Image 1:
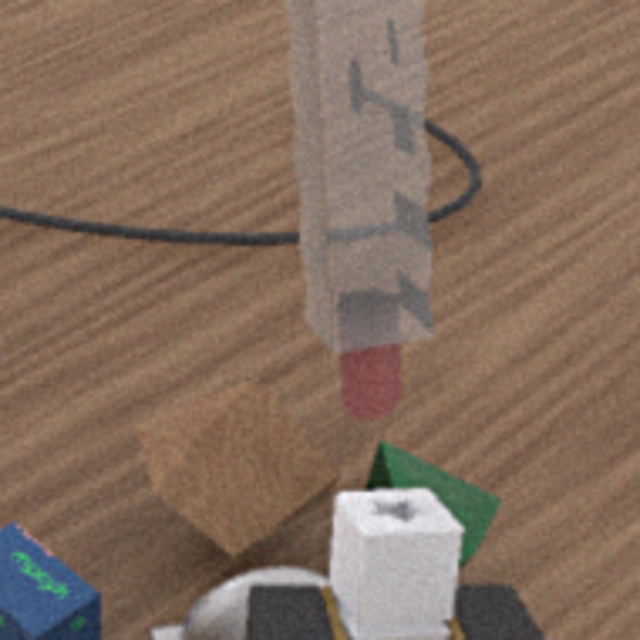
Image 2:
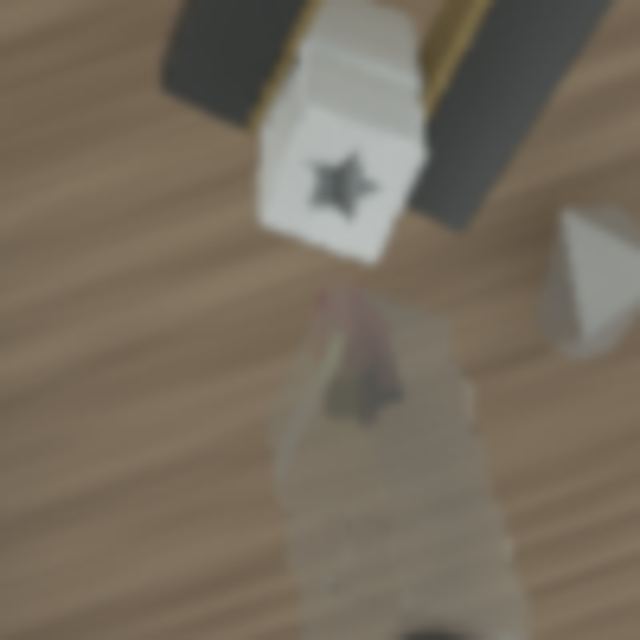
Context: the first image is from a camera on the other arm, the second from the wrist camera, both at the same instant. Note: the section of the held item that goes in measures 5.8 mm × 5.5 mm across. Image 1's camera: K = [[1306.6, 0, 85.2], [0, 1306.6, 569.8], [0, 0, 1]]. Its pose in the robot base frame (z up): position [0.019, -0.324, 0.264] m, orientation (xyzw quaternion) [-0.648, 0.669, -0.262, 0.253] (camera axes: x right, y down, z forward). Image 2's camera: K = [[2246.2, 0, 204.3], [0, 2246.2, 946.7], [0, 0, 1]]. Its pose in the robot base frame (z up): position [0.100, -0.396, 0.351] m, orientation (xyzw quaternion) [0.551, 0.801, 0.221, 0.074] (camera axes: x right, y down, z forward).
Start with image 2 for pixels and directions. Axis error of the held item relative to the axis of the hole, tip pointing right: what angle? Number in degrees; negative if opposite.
-6
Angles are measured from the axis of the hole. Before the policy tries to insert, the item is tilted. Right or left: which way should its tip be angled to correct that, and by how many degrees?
Right, 6 degrees
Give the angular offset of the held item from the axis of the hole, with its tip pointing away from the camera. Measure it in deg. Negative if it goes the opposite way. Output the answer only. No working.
-3
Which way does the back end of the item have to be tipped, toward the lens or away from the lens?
Toward the lens
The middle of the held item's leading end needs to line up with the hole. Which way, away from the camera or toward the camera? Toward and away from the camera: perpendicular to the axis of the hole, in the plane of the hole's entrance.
Toward
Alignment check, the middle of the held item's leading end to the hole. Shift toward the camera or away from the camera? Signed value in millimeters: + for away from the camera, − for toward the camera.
-5.2
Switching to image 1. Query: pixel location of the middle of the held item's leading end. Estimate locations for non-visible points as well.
(370, 414)
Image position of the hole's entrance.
(397, 508)
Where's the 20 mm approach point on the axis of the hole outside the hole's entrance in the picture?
(417, 304)
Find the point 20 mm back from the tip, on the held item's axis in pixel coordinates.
(361, 207)
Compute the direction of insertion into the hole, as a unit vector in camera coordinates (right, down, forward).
[0.01, 0.90, 0.43]
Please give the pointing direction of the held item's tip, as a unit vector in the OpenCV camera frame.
[0.14, 0.89, 0.43]
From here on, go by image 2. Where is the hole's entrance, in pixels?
(341, 188)
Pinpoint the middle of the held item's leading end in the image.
(341, 305)
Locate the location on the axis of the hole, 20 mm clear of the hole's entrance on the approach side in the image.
(345, 328)
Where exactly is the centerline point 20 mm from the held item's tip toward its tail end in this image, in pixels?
(377, 469)
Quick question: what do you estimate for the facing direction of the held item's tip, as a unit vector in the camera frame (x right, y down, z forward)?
[-0.09, -0.76, 0.65]
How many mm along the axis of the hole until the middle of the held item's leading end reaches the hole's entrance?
8.0 mm
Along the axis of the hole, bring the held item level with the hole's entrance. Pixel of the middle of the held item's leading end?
(340, 250)
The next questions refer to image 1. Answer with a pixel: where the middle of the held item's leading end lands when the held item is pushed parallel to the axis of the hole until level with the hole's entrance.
(364, 491)
